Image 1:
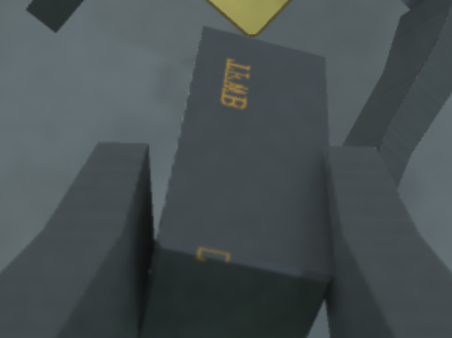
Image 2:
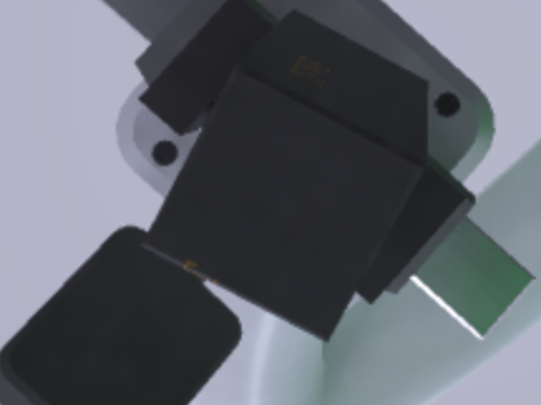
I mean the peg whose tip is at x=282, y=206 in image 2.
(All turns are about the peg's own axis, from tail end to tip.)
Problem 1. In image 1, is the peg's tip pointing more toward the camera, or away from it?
away

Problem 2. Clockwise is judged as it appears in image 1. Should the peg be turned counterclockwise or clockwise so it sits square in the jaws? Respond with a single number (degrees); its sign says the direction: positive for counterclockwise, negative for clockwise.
13

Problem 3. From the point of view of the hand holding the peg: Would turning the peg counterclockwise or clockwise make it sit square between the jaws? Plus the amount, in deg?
counterclockwise, 13°
